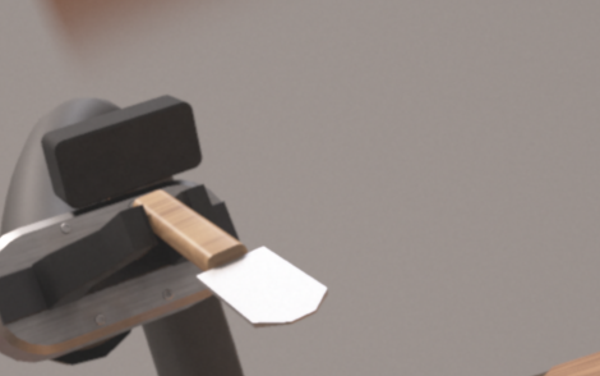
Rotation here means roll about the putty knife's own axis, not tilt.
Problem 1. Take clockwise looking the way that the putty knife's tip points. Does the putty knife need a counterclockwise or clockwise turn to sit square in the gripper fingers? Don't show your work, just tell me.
counterclockwise
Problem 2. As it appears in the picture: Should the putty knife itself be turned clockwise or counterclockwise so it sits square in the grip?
clockwise
